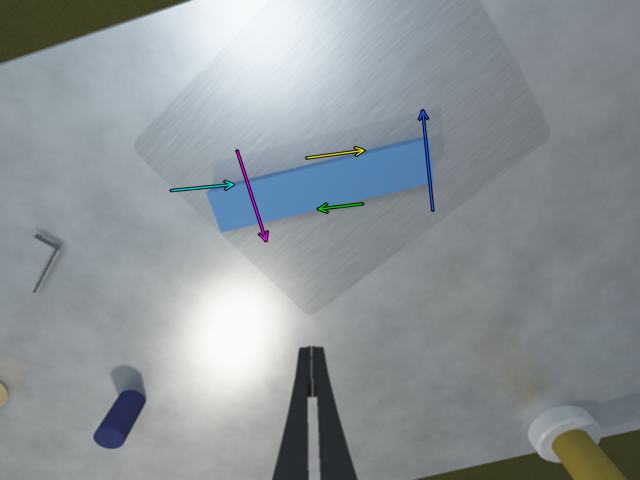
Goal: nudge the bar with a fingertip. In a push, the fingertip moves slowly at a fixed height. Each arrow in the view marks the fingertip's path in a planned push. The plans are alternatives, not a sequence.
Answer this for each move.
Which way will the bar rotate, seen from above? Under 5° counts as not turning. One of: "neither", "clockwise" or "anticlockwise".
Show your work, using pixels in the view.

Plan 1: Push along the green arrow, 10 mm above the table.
Center of mass: [320, 185]
Path: [362, 203] to [318, 209]
Looking along the push, its line passes 24 mm left of the center of mass.
The fingertip meets that side 83° from head-on, so it slides along it, and the force ends up near the center of mass.
Answer: neither

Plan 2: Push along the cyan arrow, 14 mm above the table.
Center of mass: [320, 185]
Path: [171, 190] to [233, 184]
Looking along the push, its line passes 9 mm left of the center of mass.
The fingertip meets that side 53° from head-on, so it slides along it, and the force ends up near the center of mass.
Answer: neither

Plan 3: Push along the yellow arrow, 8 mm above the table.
Center of mass: [320, 185]
Path: [306, 157] to [363, 150]
Looking along the push, its line passes 27 mm left of the center of mass.
The fingertip meets that side 84° from head-on, so it slides along it, and the force ends up near the center of mass.
Answer: neither
